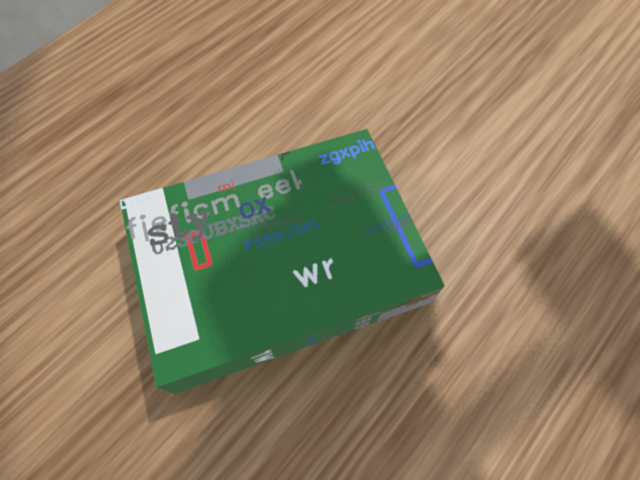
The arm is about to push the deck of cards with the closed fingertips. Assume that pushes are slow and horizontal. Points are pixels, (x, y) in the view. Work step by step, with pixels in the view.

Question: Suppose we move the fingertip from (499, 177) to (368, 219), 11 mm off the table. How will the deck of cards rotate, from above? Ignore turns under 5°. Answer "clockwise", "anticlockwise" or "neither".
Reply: Center of mass: (277, 252)
Looking along the push, its line passes 1 mm right of the center of mass.
That leaves almost no lever to turn it.
Answer: neither
